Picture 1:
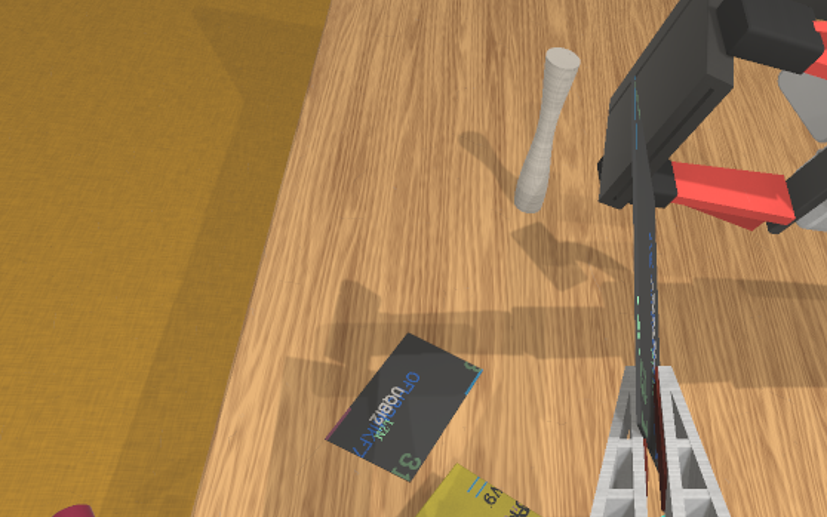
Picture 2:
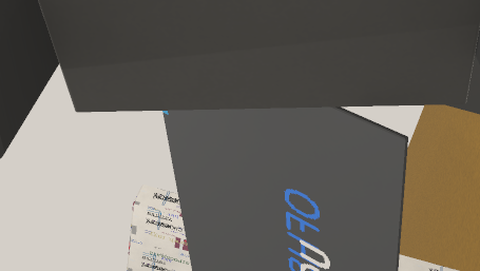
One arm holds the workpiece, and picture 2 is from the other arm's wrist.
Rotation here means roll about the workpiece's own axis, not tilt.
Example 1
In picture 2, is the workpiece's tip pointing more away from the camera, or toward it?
Toward

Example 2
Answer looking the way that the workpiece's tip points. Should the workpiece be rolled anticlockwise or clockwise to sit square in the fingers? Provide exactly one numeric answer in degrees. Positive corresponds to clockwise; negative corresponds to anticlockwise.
+8.6
